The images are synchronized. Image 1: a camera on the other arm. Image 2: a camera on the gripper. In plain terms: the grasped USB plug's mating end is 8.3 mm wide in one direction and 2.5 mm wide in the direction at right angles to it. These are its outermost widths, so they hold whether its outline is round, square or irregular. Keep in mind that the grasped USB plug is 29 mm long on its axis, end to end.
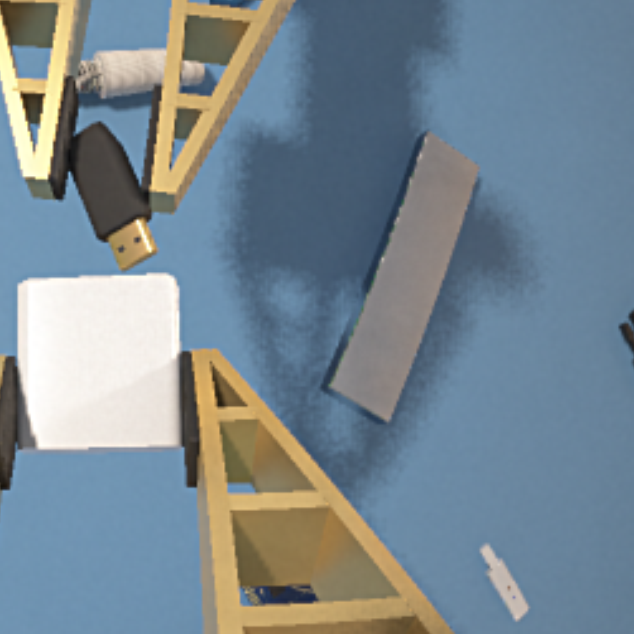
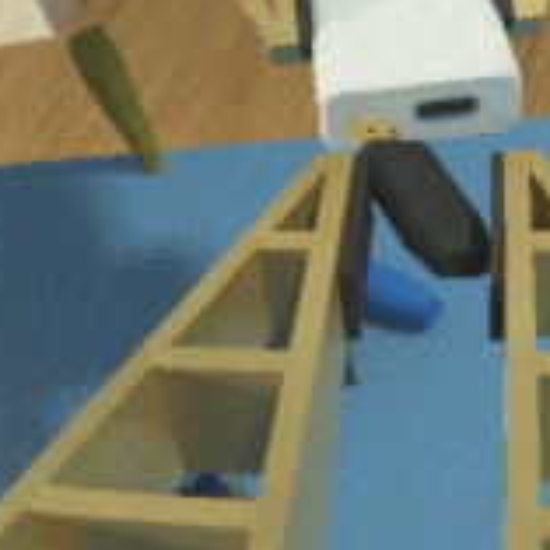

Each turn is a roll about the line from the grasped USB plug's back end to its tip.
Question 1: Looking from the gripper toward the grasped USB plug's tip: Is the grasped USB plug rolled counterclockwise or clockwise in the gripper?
Clockwise

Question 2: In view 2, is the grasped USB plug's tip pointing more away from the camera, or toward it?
Away

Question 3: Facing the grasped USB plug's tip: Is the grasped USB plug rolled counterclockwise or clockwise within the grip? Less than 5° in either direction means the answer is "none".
Counterclockwise

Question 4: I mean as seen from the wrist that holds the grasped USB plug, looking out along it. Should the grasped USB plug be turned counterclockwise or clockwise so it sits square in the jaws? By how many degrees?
Counterclockwise, 29°

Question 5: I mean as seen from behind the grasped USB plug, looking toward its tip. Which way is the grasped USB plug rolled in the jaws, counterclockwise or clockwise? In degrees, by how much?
Clockwise, 29°
